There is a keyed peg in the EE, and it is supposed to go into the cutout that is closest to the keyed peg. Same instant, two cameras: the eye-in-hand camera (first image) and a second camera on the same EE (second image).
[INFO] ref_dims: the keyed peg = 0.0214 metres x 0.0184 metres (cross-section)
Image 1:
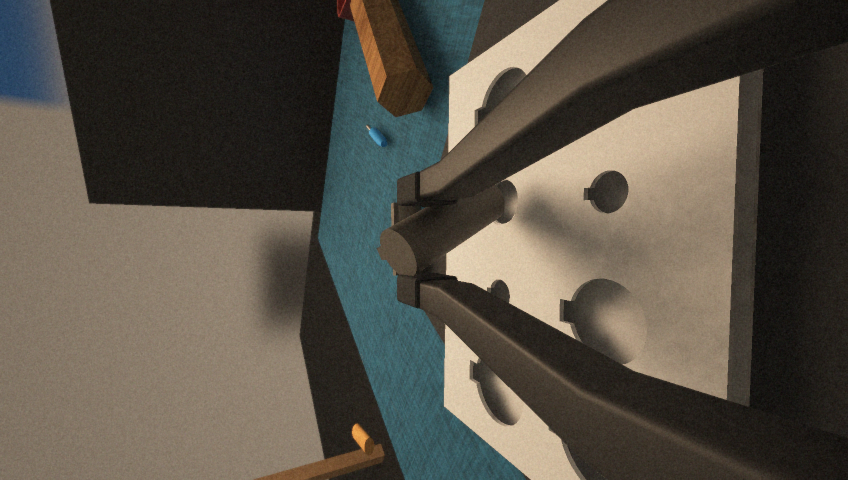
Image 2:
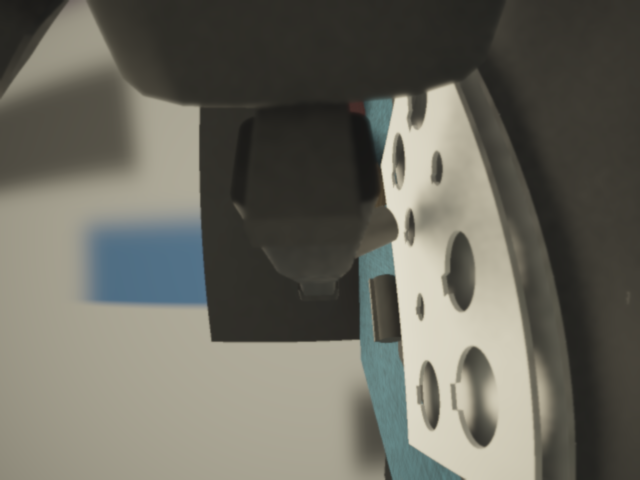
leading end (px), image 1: (485, 199)
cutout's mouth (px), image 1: (501, 201)
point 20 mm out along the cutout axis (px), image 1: (463, 199)
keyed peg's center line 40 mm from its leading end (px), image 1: (417, 241)
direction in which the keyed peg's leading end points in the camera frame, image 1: [0.70, -0.43, 0.57]
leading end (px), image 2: (387, 223)
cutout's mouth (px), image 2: (409, 227)
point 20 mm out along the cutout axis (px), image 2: (370, 228)
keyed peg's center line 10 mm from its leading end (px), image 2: (370, 230)
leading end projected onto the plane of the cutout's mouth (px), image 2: (411, 222)
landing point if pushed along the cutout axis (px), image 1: (509, 201)
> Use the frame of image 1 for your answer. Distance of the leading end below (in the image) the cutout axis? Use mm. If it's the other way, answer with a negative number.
-0.4
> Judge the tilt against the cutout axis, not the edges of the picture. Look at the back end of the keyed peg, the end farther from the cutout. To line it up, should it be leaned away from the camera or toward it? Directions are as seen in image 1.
Away
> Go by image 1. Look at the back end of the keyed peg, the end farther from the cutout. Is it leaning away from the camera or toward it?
Toward it
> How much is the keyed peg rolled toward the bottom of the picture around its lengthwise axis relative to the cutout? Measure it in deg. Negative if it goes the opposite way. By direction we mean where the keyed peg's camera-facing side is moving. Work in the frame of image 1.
-2
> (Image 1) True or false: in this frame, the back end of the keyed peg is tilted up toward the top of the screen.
False
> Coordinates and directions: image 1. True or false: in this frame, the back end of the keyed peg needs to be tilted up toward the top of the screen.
True
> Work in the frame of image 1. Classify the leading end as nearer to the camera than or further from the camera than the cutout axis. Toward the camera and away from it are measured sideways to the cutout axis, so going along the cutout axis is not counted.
nearer
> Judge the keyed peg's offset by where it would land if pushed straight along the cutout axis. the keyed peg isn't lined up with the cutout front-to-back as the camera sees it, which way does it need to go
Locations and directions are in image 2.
back, away from the camera
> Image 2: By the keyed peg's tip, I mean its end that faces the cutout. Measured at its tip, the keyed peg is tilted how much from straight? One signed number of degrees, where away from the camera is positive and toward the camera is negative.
+22°
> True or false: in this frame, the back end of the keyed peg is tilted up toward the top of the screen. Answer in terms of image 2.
False
